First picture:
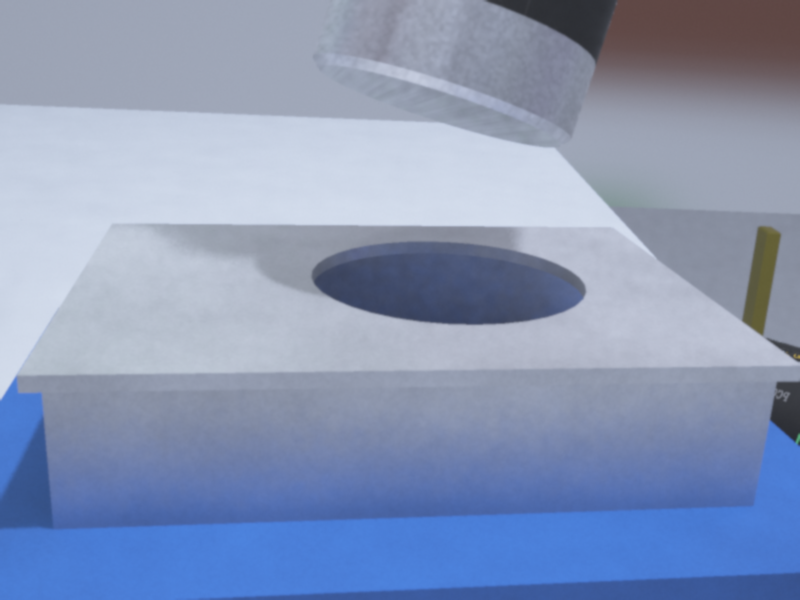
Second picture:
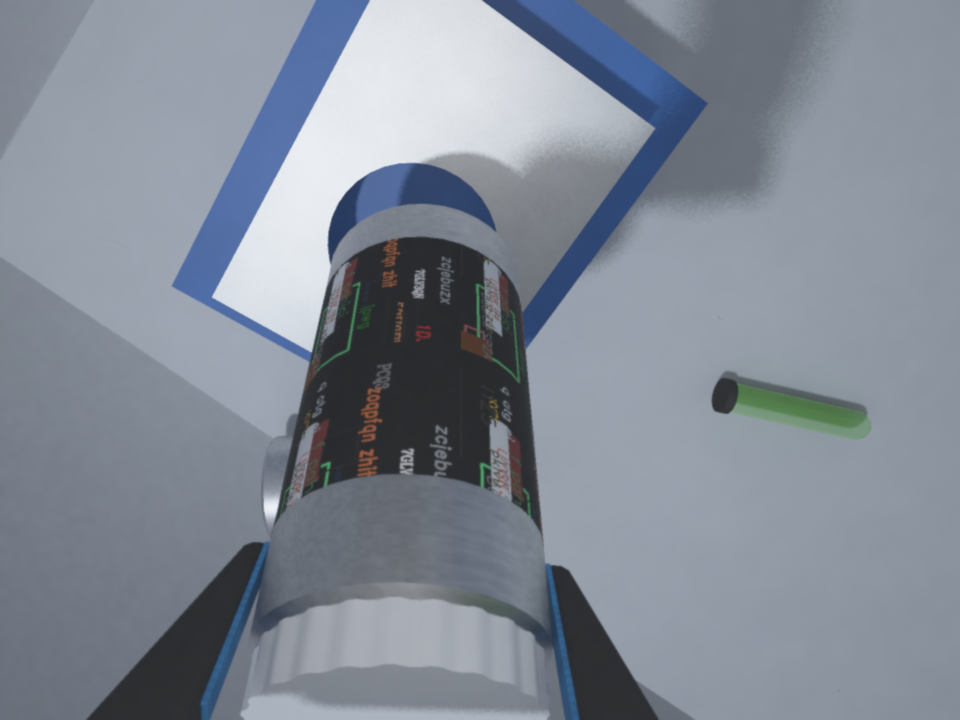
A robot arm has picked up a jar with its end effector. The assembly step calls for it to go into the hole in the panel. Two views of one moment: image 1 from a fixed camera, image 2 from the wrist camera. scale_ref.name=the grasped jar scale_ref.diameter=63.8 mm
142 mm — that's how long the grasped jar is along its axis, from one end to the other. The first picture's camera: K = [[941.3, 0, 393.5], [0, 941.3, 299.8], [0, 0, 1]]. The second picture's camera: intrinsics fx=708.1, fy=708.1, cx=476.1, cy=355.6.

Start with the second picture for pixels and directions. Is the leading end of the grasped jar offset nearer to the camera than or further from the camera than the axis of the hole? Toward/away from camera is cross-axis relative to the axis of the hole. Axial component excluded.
nearer
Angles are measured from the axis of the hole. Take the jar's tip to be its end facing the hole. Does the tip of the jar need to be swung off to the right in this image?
Yes.
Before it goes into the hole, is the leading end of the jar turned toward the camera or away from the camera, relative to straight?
toward
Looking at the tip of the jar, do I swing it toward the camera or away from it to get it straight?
Away
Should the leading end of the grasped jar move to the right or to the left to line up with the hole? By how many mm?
left, 6.4 mm
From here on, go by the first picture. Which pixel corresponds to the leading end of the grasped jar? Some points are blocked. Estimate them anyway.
(438, 108)
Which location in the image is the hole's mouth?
(448, 277)
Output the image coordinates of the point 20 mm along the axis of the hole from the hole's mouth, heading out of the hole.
(452, 197)
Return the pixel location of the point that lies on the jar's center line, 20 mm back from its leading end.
(465, 26)
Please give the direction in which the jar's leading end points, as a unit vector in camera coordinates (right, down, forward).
[-0.30, 0.95, 0.09]
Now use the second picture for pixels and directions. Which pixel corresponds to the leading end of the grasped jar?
(425, 281)
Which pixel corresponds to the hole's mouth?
(413, 249)
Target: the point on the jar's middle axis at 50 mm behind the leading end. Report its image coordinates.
(418, 388)
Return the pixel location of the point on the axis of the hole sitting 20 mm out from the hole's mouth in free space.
(409, 264)
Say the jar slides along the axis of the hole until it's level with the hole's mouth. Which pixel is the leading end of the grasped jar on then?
(429, 249)
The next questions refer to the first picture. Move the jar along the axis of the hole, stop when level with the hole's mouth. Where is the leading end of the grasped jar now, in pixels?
(430, 271)
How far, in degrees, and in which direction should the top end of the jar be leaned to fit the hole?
15° to the left
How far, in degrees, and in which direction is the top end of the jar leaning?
15° to the right
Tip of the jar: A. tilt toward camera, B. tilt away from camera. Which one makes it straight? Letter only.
B
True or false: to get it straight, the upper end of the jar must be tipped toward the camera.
True
